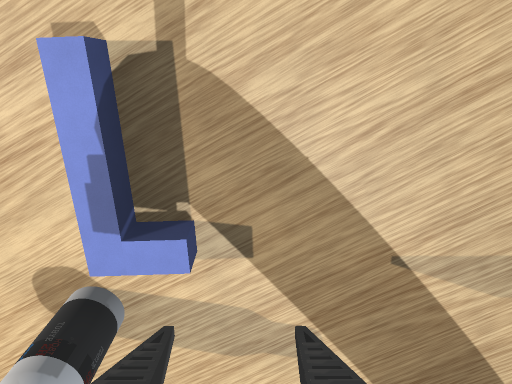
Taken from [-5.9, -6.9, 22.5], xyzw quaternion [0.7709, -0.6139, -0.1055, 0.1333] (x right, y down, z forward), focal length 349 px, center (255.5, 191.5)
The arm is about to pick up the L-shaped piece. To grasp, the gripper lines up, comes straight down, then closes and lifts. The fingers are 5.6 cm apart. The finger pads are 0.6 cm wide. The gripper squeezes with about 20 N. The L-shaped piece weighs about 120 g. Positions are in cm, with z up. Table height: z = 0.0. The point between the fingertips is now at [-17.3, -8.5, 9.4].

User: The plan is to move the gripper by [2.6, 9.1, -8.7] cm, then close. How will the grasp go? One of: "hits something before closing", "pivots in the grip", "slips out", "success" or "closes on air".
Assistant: success
